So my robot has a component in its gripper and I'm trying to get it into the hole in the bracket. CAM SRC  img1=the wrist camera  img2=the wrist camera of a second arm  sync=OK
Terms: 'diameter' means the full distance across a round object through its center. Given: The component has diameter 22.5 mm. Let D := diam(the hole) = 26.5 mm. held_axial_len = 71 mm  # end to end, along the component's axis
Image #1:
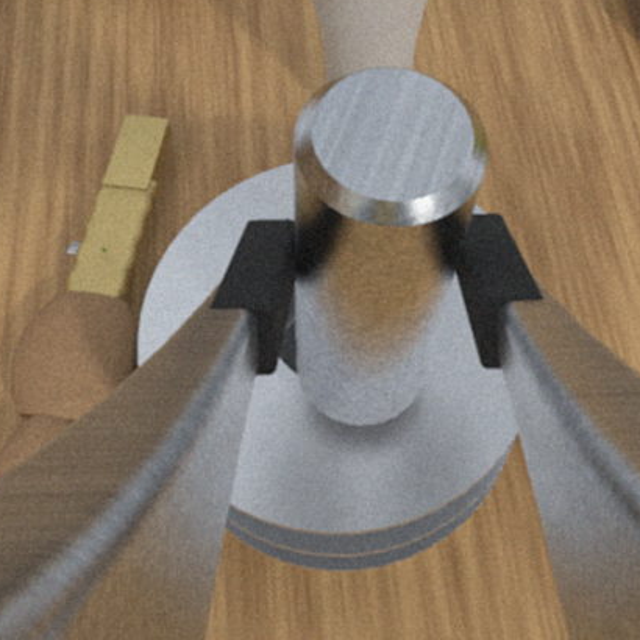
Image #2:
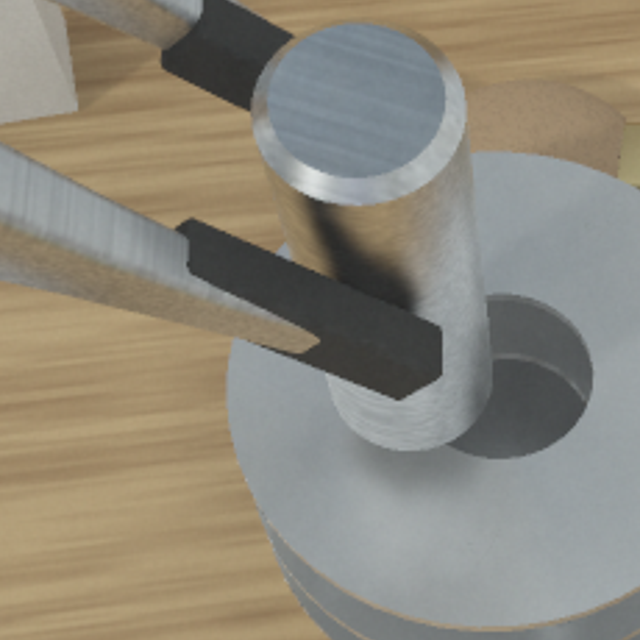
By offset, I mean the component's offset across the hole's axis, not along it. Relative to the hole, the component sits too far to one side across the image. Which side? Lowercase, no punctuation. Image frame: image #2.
left
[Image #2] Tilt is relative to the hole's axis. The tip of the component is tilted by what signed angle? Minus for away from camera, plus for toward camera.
-3°
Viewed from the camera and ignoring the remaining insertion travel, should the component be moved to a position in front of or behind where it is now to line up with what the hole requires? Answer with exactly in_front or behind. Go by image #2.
behind
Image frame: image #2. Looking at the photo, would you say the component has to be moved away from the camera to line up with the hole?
Yes
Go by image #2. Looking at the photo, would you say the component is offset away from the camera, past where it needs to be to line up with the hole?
No
